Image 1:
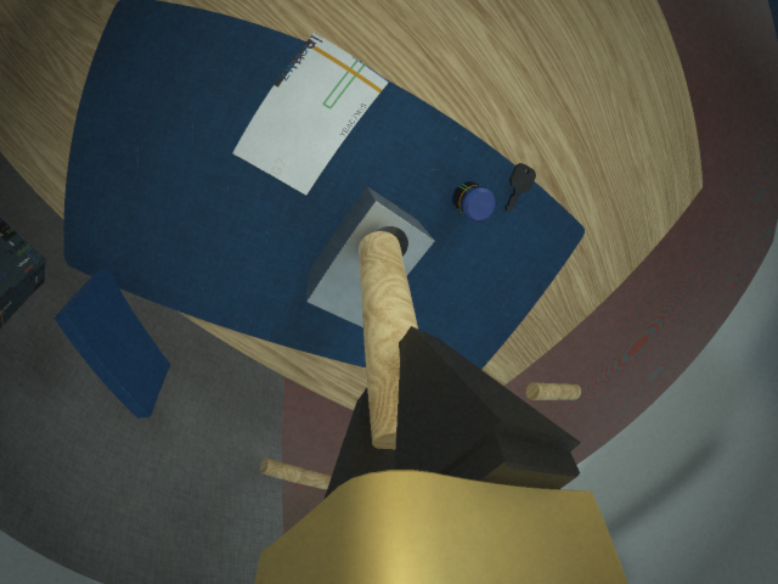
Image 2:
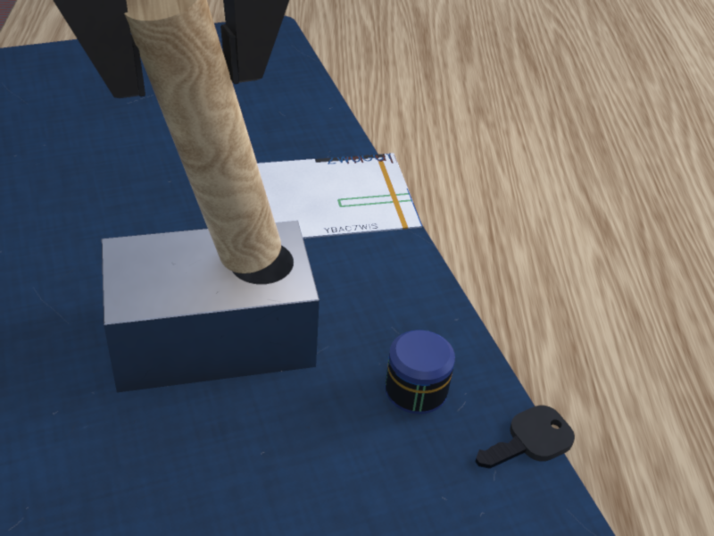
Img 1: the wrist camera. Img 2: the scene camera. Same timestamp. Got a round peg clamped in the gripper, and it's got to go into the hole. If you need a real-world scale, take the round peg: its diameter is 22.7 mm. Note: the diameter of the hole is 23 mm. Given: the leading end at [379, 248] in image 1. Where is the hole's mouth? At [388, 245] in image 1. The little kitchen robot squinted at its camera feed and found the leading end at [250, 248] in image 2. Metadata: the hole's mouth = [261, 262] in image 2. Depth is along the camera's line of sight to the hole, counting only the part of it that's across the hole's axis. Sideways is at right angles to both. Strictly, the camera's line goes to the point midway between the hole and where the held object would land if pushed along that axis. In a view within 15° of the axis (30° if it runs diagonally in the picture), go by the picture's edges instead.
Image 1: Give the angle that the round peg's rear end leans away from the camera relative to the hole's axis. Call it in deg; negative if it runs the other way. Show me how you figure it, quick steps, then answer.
Leading end at [379, 248]
50 mm back along its center line: [388, 318]
If it were straight, that would be at [400, 298]
The difference has a component of 15.4 px away from the camera
At about 1.88 px/mm, that's 15.4 / 1.88 = 8.2 mm
Its rear end leans asin(8.2 / 50) = 9° that way, so its leading end points toward the camera
So: 9
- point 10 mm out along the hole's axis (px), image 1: [392, 253]
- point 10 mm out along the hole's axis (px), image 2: [261, 241]
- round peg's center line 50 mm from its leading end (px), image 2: [213, 144]
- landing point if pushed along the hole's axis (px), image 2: [250, 254]
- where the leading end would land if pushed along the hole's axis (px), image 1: [378, 246]
